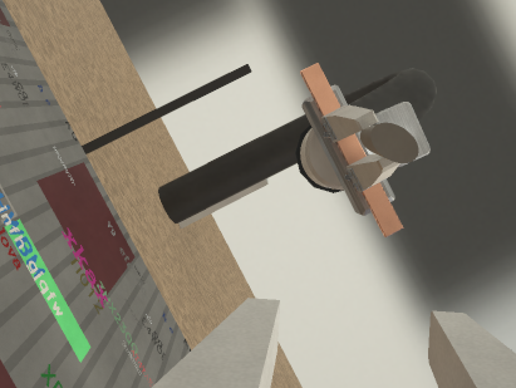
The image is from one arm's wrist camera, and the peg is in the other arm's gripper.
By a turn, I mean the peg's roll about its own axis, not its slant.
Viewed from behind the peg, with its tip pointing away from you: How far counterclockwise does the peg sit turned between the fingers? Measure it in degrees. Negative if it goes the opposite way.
-30

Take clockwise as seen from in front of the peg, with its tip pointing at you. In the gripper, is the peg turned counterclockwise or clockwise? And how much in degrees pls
counterclockwise, 30°

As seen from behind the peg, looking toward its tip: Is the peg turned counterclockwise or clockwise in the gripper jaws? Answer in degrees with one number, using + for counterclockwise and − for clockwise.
-30
